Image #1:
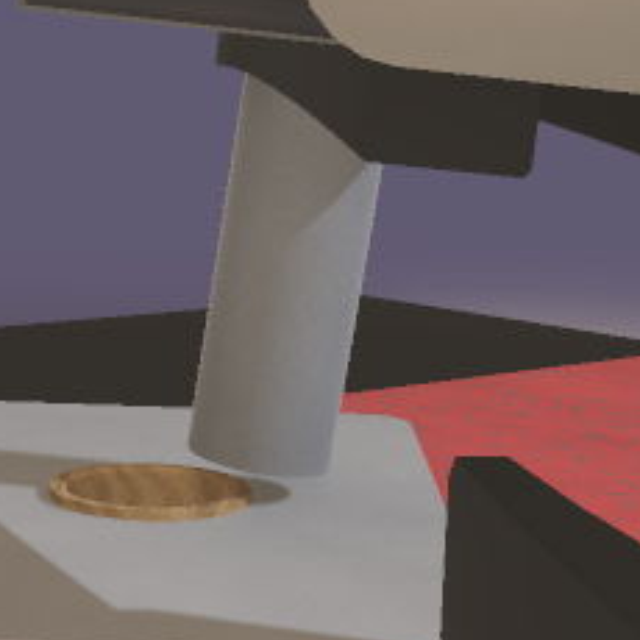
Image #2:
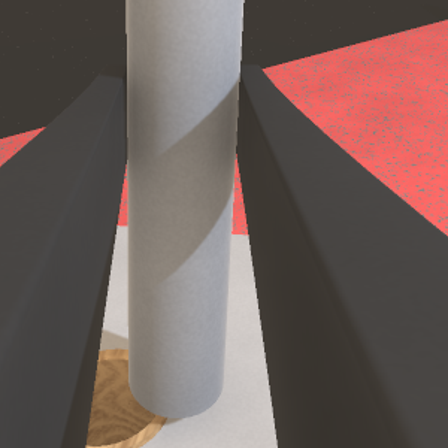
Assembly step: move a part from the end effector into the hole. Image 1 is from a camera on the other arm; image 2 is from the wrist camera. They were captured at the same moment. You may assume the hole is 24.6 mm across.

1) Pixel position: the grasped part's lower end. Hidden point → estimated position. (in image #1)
[258, 455]
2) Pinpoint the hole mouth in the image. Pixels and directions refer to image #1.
[150, 485]
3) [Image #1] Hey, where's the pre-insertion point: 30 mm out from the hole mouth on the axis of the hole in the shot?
[154, 283]
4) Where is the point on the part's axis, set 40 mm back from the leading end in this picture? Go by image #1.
[302, 188]
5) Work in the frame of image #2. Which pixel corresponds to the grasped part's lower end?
[176, 376]
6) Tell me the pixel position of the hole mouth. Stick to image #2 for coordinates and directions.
[106, 396]
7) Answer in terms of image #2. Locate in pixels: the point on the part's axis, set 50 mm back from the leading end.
[180, 181]
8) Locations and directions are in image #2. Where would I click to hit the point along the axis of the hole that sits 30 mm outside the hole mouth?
[89, 281]
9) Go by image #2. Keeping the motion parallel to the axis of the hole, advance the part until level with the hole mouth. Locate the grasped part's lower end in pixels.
[177, 392]
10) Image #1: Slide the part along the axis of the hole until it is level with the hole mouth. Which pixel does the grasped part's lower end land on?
[257, 483]
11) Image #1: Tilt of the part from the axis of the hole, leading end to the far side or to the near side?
Far side
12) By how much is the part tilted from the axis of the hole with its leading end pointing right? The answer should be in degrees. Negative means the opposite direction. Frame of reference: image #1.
-7
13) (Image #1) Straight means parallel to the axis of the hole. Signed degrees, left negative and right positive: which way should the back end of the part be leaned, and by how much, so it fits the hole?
-7°
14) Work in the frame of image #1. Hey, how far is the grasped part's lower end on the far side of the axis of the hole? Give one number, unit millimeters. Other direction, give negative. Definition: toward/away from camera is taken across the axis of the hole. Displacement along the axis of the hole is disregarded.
3.6
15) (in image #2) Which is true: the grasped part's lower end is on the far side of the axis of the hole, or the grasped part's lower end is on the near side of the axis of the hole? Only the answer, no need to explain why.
Near side
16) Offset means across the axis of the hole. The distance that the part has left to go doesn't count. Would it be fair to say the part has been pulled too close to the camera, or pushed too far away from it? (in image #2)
pulled
